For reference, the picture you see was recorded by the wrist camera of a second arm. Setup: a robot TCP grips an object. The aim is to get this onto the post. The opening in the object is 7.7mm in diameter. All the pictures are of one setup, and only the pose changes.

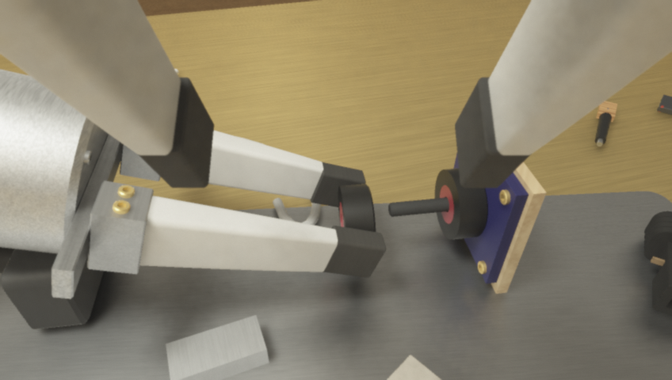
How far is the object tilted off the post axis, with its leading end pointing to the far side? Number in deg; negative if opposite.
-2
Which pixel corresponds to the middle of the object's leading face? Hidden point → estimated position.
[370, 219]
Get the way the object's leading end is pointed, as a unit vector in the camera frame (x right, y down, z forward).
[0.99, -0.08, 0.07]

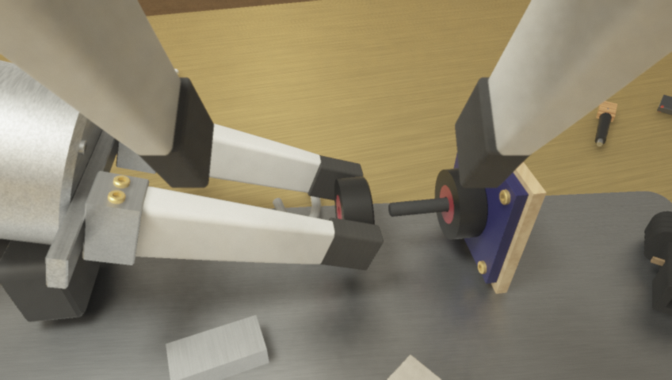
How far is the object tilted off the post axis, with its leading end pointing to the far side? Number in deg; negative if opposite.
0
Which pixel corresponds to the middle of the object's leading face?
[367, 212]
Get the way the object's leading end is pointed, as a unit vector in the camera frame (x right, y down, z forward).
[0.99, -0.09, 0.11]

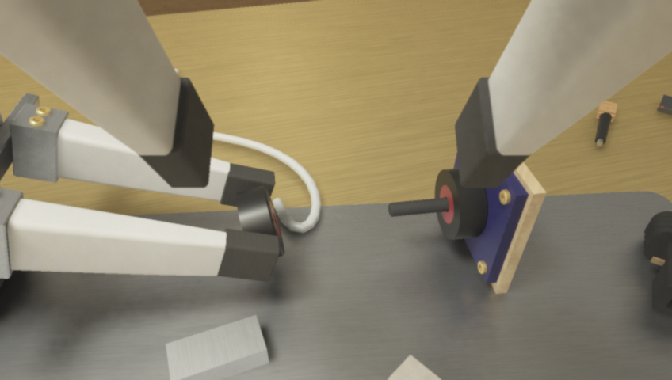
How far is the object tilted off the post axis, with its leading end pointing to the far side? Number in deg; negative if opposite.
-2
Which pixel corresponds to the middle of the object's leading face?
[275, 219]
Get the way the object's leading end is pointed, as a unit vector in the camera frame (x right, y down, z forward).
[0.96, -0.27, 0.08]

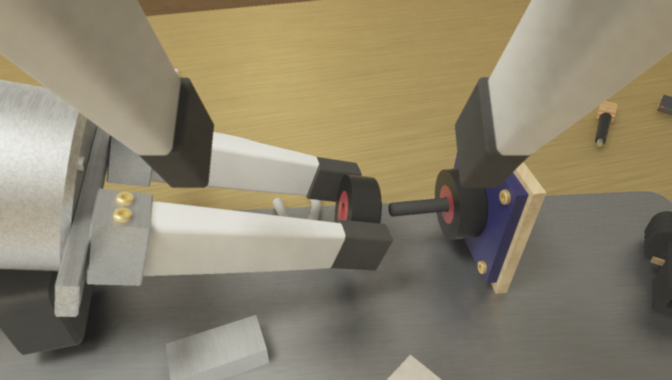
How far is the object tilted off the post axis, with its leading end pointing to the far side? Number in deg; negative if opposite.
7
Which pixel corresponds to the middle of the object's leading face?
[370, 213]
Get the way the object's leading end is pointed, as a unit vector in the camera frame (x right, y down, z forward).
[0.97, 0.09, 0.21]

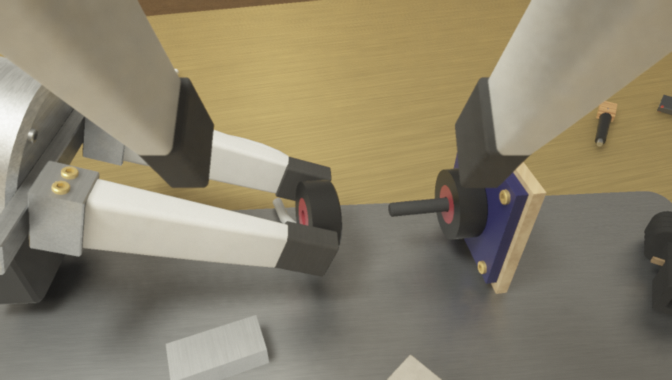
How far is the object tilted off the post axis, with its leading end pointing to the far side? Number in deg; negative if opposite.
11
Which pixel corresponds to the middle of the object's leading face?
[331, 215]
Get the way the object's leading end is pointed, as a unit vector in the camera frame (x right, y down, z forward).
[0.95, -0.08, 0.29]

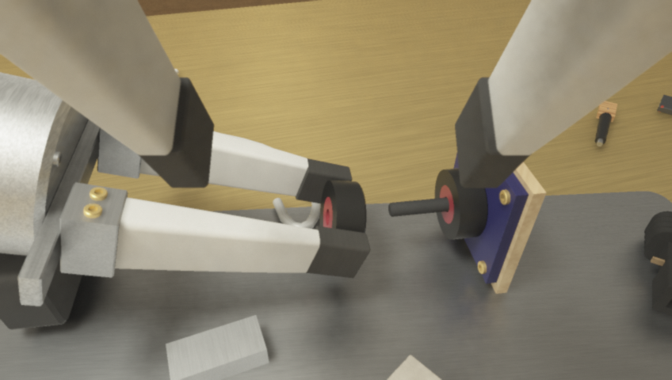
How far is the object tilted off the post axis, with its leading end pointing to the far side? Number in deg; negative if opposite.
8
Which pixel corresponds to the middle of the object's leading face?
[355, 217]
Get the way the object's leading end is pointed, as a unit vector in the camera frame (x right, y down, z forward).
[0.97, 0.04, 0.24]
